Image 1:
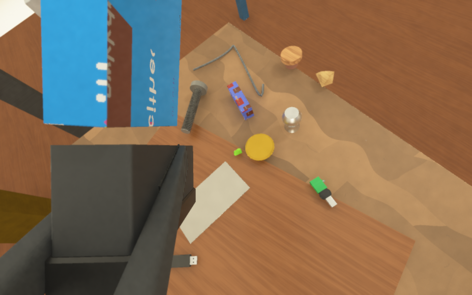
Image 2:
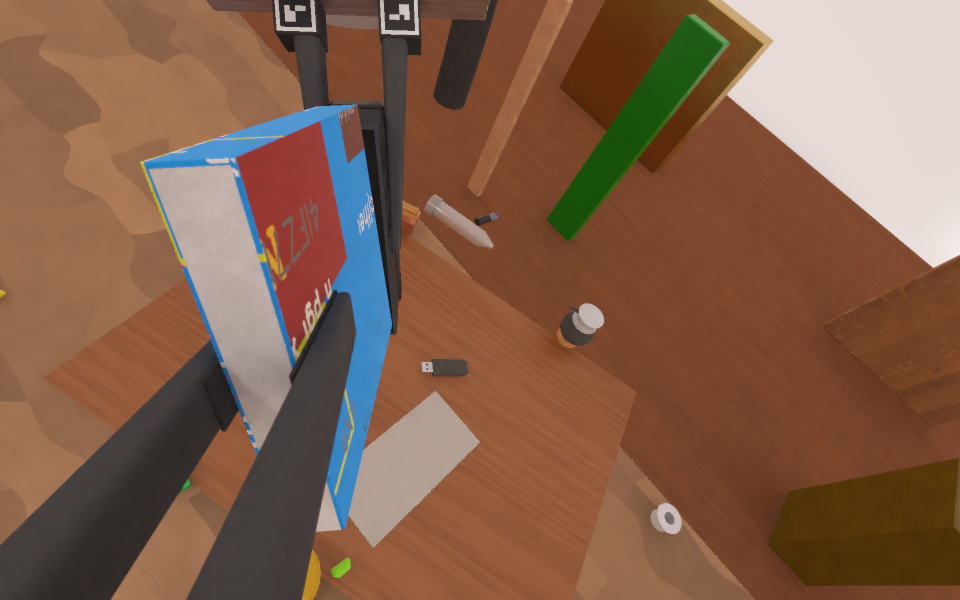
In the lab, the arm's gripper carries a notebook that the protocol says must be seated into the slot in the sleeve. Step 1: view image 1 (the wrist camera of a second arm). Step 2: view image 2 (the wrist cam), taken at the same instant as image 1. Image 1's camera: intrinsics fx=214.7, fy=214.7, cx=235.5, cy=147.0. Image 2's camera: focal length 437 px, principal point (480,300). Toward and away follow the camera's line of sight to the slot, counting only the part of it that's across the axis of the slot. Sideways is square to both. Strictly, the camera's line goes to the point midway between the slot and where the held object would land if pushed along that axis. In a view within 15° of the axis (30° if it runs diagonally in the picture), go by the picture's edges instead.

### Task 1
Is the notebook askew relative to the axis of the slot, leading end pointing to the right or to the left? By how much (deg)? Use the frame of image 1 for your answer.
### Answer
Left, 2°

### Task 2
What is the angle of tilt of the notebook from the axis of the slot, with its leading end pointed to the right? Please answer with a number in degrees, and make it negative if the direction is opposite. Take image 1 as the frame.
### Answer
-2

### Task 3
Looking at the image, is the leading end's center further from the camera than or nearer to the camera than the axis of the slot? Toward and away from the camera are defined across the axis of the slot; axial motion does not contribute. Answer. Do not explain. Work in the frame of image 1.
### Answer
Nearer

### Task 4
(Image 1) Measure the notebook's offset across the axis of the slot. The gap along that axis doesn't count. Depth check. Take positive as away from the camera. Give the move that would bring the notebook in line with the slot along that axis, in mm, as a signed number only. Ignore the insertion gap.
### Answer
+11

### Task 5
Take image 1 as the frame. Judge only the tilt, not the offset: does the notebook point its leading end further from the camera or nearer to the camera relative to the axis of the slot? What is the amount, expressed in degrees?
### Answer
Further, 7°

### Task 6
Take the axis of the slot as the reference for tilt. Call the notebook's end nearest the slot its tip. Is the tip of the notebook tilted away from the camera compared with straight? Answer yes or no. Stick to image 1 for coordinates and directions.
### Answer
yes

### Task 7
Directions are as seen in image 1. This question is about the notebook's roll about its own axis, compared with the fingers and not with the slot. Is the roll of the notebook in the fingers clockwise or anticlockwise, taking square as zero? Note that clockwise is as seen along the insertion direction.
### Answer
Anticlockwise

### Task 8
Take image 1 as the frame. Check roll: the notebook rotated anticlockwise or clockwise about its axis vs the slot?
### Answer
Anticlockwise
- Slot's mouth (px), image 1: (153,145)
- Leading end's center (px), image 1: (141,125)
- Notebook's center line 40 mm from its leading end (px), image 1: (143,31)
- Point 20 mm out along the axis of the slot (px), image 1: (153,105)
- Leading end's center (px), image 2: (358,229)
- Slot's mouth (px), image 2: (362,245)
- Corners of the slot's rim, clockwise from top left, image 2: (319,129), (374,129), (393,332), (353,334)
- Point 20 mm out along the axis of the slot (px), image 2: (357,269)
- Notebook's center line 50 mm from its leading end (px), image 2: (327,285)
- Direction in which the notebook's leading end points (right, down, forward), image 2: [-0.06, -0.48, 0.88]
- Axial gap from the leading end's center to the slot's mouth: 9 mm
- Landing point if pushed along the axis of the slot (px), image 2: (361,220)
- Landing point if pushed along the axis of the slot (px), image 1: (142,145)
